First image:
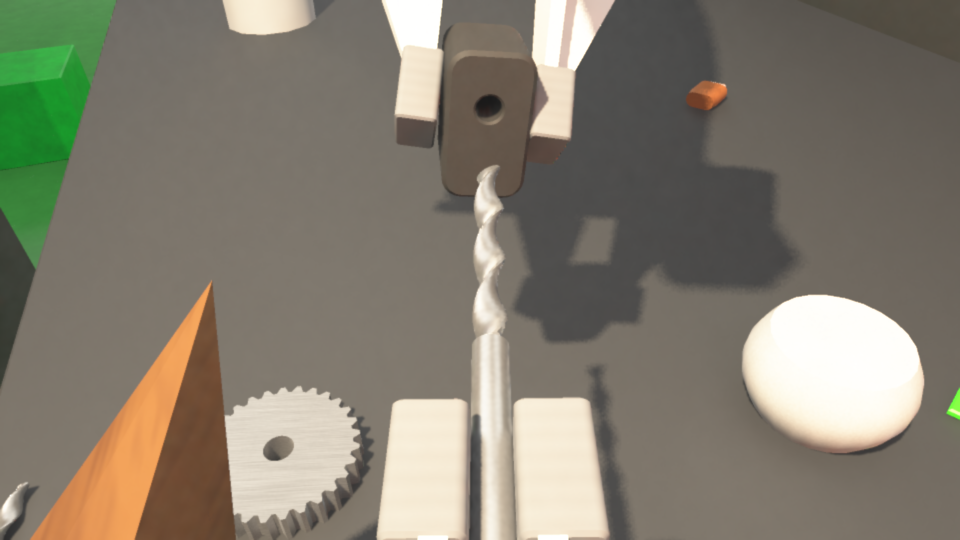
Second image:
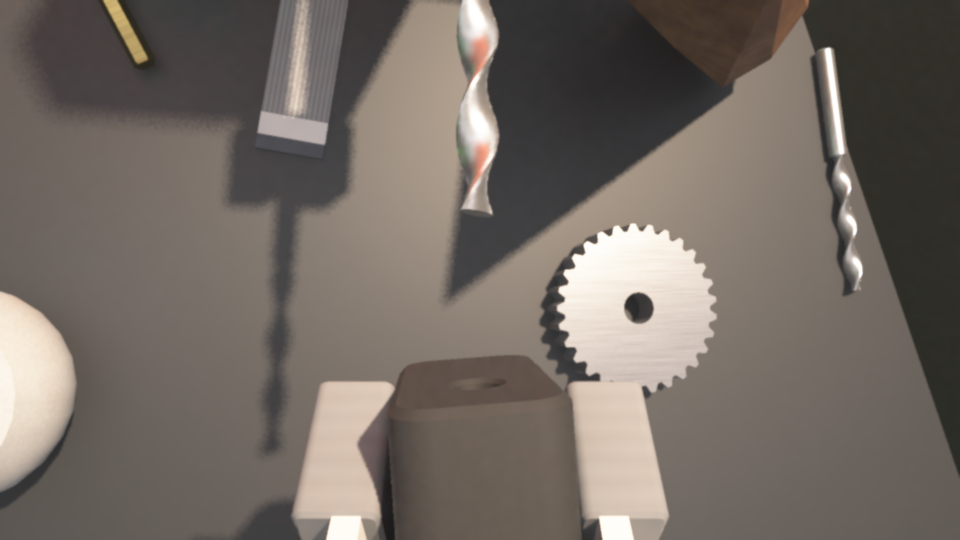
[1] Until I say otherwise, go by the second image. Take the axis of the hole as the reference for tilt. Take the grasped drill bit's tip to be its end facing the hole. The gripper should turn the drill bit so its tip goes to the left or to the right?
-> So the tip goes to the right.
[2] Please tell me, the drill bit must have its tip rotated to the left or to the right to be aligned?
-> To the right.
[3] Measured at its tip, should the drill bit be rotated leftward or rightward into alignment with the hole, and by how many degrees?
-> Rightward, 4°
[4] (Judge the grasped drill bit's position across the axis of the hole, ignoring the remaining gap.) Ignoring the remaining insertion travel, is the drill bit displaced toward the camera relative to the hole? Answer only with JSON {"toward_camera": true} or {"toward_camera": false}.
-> {"toward_camera": false}
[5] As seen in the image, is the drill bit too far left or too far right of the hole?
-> Too far right
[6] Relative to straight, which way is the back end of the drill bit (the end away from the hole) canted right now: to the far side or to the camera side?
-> Far side
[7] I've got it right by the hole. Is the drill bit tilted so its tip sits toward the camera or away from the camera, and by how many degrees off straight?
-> Tip toward the camera, 10°
